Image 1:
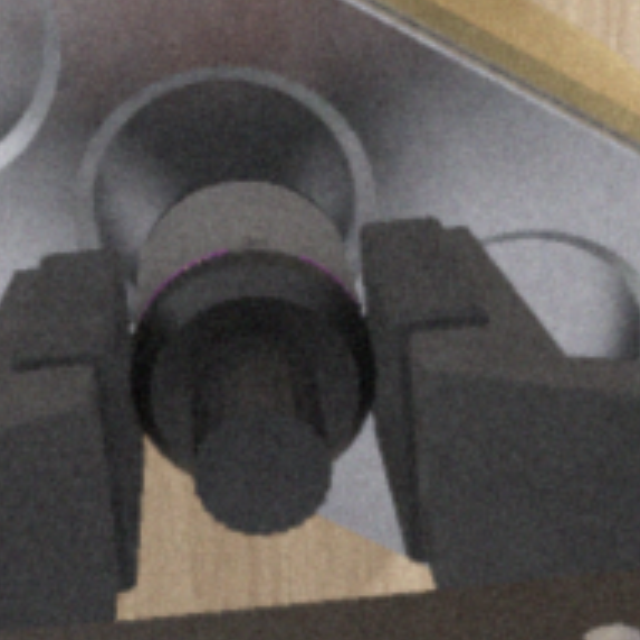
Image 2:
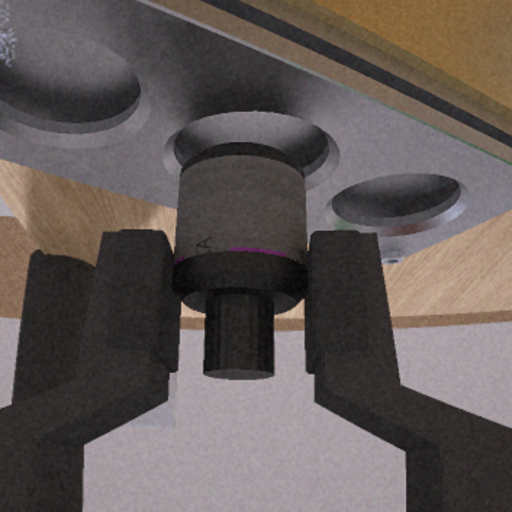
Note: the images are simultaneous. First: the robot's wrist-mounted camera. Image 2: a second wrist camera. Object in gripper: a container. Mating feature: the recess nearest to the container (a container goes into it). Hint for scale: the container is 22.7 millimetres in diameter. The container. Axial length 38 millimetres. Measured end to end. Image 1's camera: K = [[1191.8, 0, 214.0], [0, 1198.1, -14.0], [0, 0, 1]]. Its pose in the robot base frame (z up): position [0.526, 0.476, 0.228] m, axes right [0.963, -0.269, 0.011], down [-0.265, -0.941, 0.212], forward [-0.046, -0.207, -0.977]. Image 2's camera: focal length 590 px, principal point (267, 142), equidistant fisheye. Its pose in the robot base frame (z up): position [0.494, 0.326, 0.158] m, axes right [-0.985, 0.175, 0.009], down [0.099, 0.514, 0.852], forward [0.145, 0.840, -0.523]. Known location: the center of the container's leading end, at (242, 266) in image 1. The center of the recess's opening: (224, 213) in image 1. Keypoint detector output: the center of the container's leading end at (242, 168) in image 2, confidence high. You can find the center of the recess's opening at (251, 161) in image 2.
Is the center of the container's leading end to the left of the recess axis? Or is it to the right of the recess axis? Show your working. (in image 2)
Leading end at (242, 168), recess at (251, 161)
Gap along the axis ≈ 4.0 mm
Pushed straight in, it lands at (242, 149)
Its miss has a component of 8.4 px left
Scale that way ≈ 5.25 px/mm
Offset = 8.4 / 5.25 = 1.6 mm
So: Left
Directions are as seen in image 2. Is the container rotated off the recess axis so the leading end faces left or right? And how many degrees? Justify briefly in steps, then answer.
Leading end at (242, 168)
30 mm back along its center line: (239, 329)
If it were straight, that would be at (241, 329)
The difference has a component of 1.6 px left
At about 6.15 px/mm, that's 1.6 / 6.15 = 0.3 mm
Its rear end leans asin(0.3 / 30) = 1° that way, so its leading end points right
So: Right, 1 deg
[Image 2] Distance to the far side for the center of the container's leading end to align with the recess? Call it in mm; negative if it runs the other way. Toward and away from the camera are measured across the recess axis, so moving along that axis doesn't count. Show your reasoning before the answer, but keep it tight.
Image 2: leading end at (242, 168), recess at (251, 161)
Image 1: leading end at (242, 266), recess at (224, 213)
Let g be the gap along the axis, d the offset away from image 2's camera, and s the offset to the right in image 2
s ≈ -1.6 mm
In image 2 it looks 1.2 mm out along the axis: 0.87 g + 0.49 d = 1.2
In image 1 it looks 5.7 mm out along the axis: 0.39 g - 0.92 d + 0.01 s = 5.7
Solving: g = 3.9 mm, d = -4.5 mm
So: +4.5
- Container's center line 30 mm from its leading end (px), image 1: (257, 419)
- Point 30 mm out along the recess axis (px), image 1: (231, 349)
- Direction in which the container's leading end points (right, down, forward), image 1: [-0.02, -0.21, 0.98]
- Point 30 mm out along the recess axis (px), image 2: (250, 312)
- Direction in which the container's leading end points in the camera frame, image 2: [0.00, -0.85, 0.52]
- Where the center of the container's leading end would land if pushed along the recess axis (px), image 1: (241, 250)
